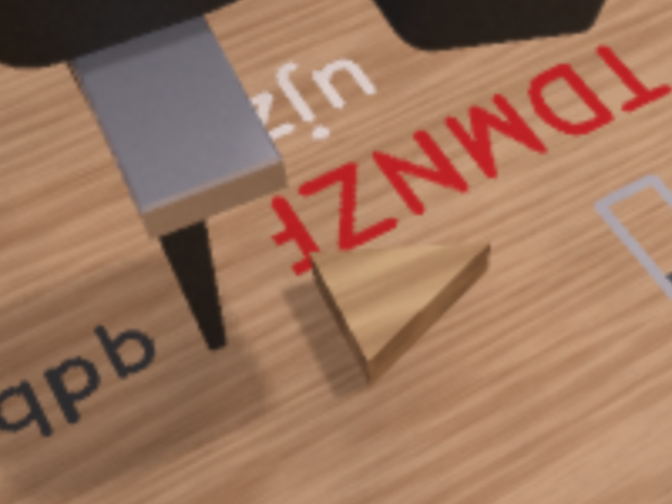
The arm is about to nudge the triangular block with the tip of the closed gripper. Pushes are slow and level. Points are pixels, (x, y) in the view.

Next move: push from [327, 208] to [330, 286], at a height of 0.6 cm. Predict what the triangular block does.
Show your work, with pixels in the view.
In the view, it goes mostly down.
The center of mass is at [390, 298].
The push's line passes left of the center of mass.
Pushing down, left of the center of mass, turns it counterclockwise.
Answer: It slides, and turns counterclockwise by about 25° (seen from above).
